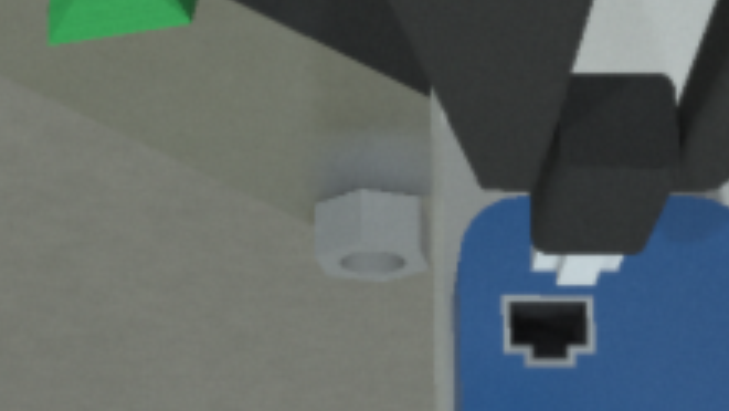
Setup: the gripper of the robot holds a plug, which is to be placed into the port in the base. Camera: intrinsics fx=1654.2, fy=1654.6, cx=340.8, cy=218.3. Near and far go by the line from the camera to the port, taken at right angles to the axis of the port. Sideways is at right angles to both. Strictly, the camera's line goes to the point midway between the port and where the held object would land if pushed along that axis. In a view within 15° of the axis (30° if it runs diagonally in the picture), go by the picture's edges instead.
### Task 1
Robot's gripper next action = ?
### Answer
It's lined up and straight, so slide it straight in.

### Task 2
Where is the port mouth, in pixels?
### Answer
(548, 324)

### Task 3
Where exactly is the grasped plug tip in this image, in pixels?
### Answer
(573, 248)

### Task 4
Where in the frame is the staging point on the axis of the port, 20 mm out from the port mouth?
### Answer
(562, 283)

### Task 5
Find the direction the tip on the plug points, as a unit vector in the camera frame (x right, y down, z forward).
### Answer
[0.01, 0.36, 0.93]

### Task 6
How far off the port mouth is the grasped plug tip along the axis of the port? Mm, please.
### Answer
35 mm

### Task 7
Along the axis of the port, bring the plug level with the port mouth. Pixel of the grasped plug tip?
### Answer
(546, 324)

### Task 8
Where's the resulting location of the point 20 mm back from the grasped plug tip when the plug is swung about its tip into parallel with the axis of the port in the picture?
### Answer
(591, 194)
